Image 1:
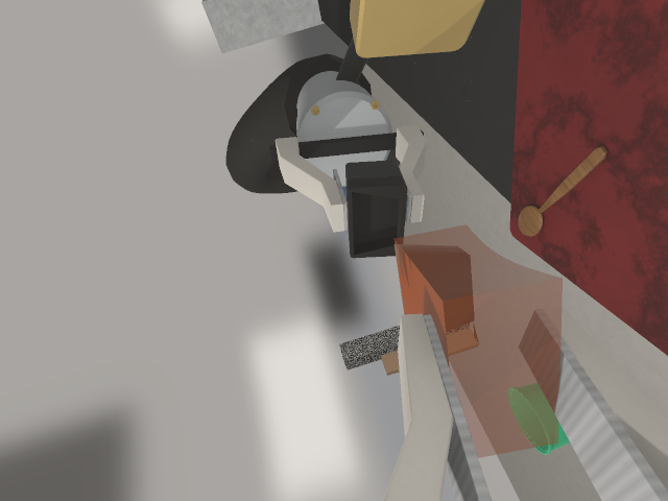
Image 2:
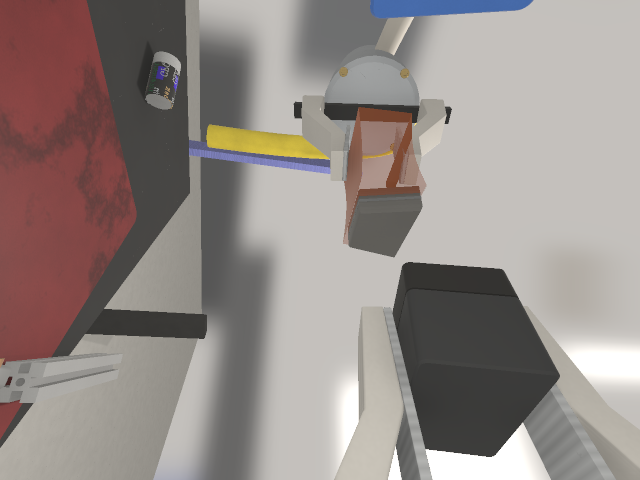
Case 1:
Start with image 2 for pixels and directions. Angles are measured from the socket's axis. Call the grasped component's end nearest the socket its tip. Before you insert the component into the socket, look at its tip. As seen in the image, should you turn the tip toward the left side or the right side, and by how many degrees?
The right side, 2 degrees
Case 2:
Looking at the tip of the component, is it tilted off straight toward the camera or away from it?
Away
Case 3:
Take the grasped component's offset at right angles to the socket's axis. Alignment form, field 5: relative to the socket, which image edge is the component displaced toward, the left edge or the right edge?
Left edge
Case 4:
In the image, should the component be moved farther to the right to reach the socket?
Yes
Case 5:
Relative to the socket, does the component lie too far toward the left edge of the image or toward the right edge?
It lies too far toward the left edge.
